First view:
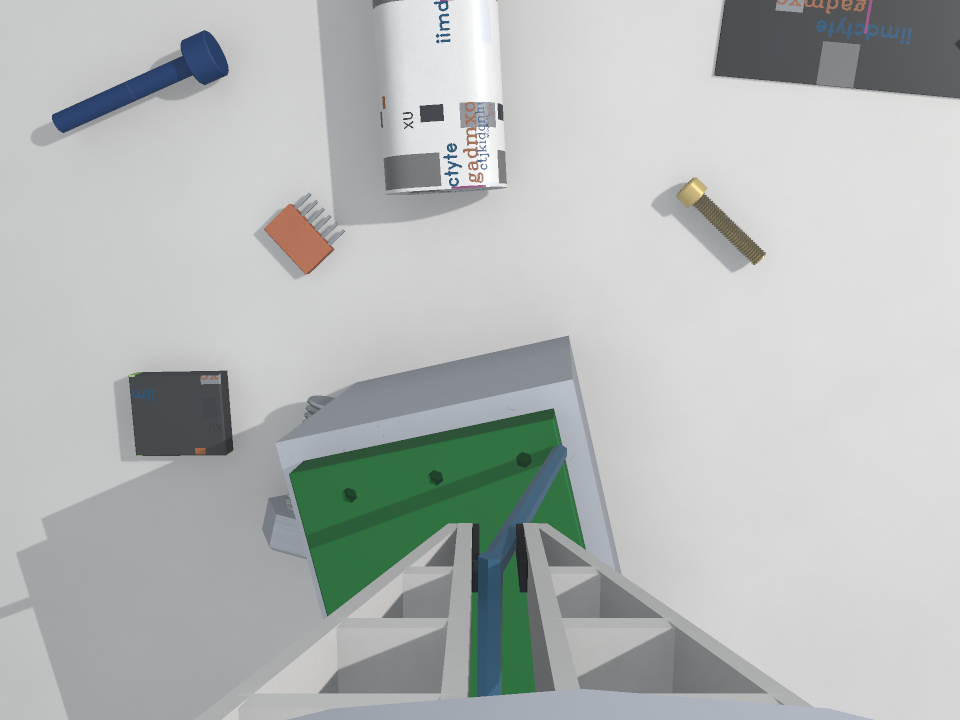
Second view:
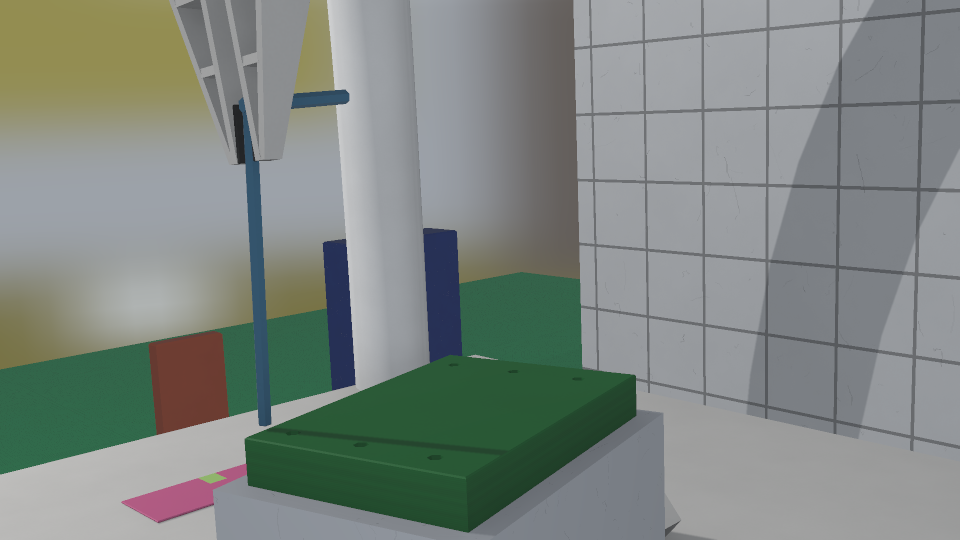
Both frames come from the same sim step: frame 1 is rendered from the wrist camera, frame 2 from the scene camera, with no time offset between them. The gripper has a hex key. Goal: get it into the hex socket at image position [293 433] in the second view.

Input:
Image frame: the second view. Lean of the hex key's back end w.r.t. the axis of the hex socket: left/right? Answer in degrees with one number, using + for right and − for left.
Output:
1
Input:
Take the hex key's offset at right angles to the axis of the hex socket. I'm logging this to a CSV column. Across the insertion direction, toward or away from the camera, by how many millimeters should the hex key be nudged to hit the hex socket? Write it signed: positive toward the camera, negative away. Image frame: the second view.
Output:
5.9
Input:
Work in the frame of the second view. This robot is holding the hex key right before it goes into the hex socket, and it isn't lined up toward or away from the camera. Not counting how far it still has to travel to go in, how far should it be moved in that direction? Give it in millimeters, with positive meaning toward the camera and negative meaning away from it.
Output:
+5.9 mm
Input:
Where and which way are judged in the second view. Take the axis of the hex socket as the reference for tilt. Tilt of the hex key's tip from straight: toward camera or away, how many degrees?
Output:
Away, 7°
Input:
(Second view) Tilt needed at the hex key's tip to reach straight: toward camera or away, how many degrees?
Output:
Toward, 7°
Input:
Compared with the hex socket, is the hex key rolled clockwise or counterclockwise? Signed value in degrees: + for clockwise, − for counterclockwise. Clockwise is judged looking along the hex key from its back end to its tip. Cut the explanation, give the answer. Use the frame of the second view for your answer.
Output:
13
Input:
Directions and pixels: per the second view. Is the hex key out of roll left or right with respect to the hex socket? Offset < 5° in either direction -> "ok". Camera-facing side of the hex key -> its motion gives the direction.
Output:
Left
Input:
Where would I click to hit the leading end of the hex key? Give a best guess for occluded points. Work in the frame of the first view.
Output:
(560, 451)
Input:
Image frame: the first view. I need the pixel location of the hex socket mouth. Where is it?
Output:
(523, 459)
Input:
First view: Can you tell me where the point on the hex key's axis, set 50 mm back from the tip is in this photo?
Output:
(527, 506)
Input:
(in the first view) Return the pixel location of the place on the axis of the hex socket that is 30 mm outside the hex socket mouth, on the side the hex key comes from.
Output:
(517, 498)
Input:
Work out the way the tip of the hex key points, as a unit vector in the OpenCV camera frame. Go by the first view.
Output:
[0.21, -0.10, 0.97]
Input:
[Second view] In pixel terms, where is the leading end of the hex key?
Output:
(265, 423)
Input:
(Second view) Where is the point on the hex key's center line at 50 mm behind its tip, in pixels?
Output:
(255, 239)
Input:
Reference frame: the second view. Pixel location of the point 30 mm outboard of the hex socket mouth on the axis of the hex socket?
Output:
(285, 319)
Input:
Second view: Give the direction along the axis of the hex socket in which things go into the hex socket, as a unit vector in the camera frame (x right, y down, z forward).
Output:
[0.04, 0.99, 0.15]
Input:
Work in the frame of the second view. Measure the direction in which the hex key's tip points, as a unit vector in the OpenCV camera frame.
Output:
[-0.01, 0.96, 0.27]
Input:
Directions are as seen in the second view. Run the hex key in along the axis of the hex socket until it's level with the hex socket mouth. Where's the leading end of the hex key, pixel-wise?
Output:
(265, 429)
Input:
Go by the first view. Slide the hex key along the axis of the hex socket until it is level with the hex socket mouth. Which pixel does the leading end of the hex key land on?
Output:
(560, 450)
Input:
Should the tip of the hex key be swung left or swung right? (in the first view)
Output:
It should be swung left.
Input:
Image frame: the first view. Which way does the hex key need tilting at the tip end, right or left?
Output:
Left
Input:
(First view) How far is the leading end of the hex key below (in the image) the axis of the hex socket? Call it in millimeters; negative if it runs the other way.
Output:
-2.6
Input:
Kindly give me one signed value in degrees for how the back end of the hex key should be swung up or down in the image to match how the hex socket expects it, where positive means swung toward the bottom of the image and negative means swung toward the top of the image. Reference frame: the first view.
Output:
+3°
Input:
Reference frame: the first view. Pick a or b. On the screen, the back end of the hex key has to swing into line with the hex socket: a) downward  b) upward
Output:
a
